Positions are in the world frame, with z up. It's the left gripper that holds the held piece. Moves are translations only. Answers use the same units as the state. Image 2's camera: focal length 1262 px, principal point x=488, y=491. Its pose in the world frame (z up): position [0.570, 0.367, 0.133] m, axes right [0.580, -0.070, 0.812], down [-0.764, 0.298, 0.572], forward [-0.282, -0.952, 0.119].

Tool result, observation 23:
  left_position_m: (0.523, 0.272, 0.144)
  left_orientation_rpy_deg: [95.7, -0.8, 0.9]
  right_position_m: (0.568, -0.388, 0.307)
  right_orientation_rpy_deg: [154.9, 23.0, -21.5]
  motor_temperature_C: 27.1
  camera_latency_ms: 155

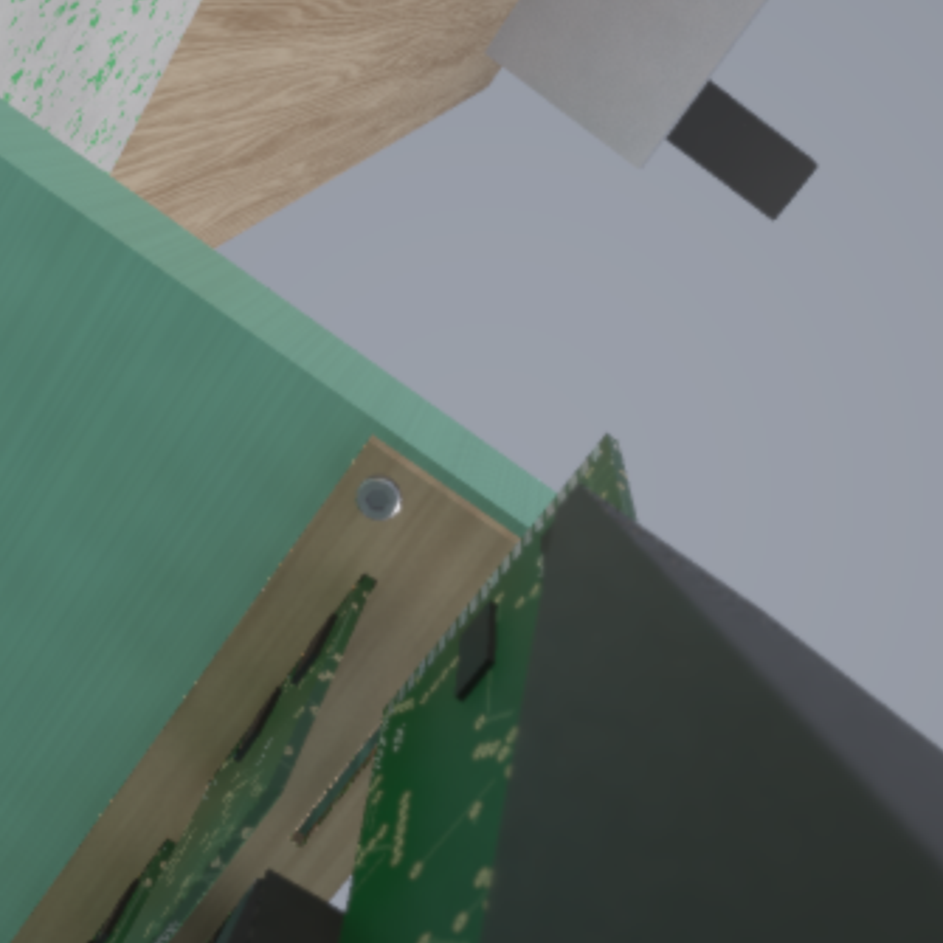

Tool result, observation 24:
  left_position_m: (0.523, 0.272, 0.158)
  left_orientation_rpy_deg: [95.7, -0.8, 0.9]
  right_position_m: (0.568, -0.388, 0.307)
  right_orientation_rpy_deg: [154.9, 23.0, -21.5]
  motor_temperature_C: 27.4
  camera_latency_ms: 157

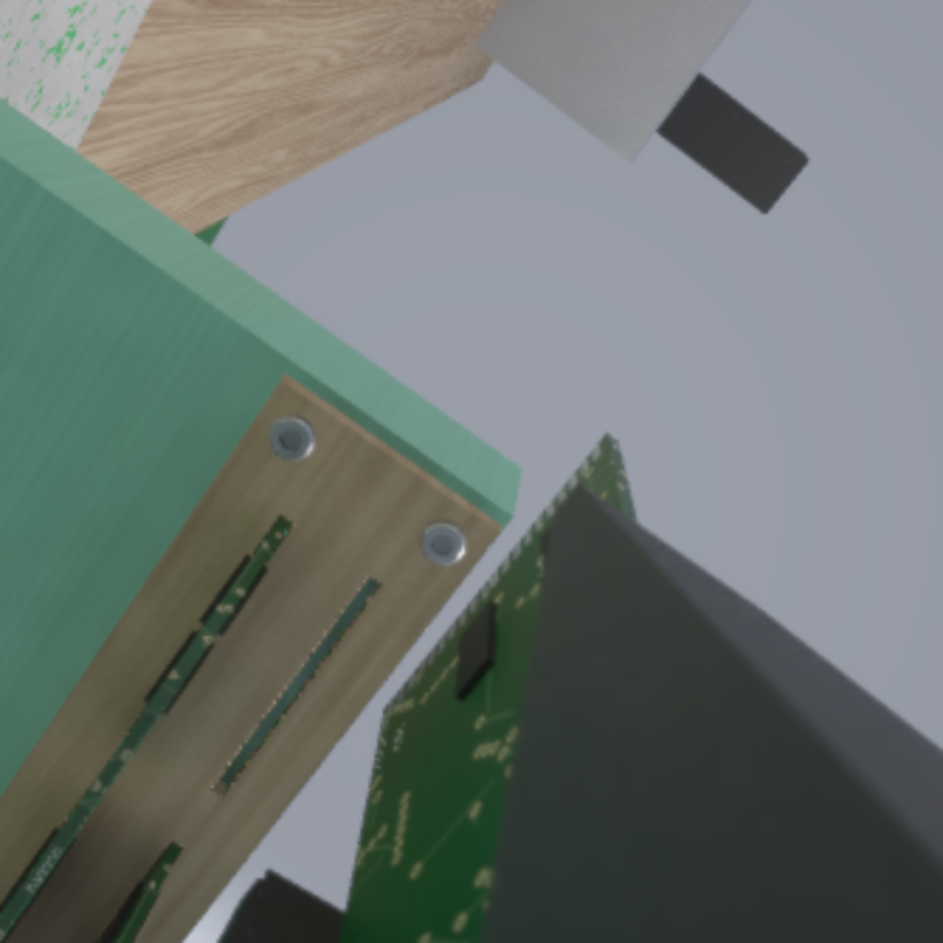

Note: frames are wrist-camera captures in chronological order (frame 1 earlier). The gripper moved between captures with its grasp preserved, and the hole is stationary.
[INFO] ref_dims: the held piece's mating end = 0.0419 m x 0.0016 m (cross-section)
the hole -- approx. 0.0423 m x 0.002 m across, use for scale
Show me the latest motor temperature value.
27.4 C

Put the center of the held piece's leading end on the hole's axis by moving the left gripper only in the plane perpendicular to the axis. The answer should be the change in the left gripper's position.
(-0.042, -0.001, -0.008)

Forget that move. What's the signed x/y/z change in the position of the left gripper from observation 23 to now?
(0.000, 0.000, 0.014)

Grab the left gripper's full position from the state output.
(0.523, 0.272, 0.158)

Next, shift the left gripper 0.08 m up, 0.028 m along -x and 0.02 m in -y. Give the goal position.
(0.495, 0.252, 0.238)
